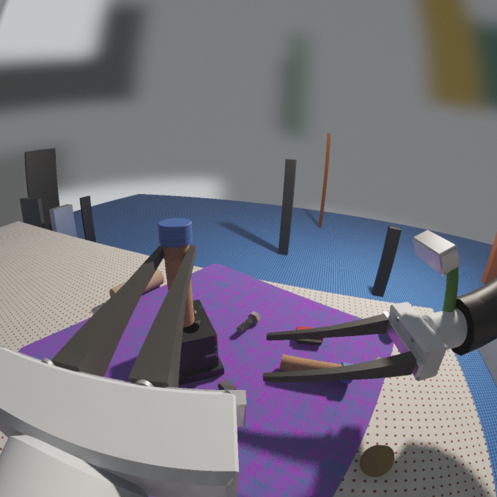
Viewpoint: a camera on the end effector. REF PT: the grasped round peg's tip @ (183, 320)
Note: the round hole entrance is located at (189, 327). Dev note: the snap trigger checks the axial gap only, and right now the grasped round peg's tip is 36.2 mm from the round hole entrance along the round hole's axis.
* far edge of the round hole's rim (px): (189, 321)
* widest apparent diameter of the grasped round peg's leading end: 22 px
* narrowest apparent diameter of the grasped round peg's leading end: 14 px
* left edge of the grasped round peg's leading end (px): (172, 321)
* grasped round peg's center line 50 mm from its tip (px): (177, 267)
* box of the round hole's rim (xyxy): [180, 321, 199, 333]
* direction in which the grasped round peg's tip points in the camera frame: [-0.04, 0.93, 0.37]
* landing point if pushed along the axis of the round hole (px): (187, 349)
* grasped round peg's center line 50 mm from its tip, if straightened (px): (177, 267)
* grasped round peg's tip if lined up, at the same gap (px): (186, 298)

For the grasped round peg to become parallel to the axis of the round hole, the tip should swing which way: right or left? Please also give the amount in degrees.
0°

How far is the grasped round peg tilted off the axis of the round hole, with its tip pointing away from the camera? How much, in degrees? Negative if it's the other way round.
0

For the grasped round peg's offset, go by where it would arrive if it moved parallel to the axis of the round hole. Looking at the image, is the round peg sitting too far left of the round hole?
Yes

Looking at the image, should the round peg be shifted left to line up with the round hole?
No

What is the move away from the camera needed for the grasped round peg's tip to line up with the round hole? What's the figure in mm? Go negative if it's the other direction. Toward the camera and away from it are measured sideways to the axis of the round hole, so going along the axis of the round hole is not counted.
33

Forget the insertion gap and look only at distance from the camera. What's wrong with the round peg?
Too close to the camera.
